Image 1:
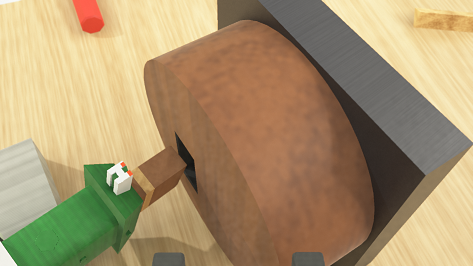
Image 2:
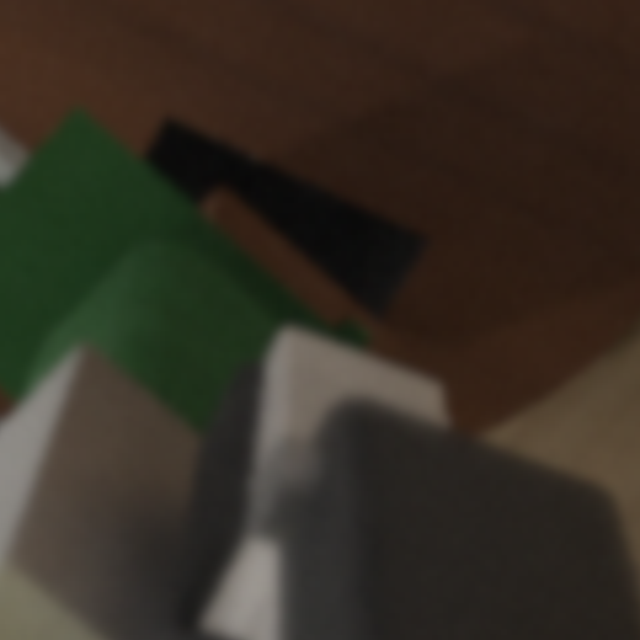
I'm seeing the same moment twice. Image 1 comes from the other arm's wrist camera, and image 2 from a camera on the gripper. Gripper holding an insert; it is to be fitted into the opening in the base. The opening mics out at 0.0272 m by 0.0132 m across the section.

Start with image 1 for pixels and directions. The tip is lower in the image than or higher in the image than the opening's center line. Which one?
higher
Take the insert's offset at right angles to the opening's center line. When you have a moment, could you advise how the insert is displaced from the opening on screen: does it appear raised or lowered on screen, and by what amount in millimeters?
Raised, 1.7 mm
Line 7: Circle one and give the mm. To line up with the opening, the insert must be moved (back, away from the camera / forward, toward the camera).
Forward, toward the camera, 4.9 mm
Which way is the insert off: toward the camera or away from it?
Away from the camera, 4.9 mm.
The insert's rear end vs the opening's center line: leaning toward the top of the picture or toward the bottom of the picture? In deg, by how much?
down, 7.1°
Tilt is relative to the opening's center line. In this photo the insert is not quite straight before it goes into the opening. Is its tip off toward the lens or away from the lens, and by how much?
Away from the lens, 9.7°
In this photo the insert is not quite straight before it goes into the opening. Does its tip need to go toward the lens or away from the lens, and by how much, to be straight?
Toward the lens, 9.7°
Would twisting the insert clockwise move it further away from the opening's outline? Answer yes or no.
Yes
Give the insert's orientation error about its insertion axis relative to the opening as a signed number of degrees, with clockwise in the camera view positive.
14.6°
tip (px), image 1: (174, 165)
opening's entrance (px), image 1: (186, 164)
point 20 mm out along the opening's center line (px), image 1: (139, 189)
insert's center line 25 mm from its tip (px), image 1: (120, 203)
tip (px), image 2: (279, 300)
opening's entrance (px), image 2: (266, 235)
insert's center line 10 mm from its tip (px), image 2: (275, 338)
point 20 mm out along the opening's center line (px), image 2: (254, 351)
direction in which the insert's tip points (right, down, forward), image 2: [-0.03, -0.20, 0.98]
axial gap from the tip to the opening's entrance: 3.7 mm
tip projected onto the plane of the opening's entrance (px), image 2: (281, 280)
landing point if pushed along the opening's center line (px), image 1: (182, 161)
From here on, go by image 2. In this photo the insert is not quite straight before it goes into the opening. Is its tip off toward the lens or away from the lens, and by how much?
Away from the lens, 12.0°
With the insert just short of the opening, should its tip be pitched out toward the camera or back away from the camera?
Out toward the camera
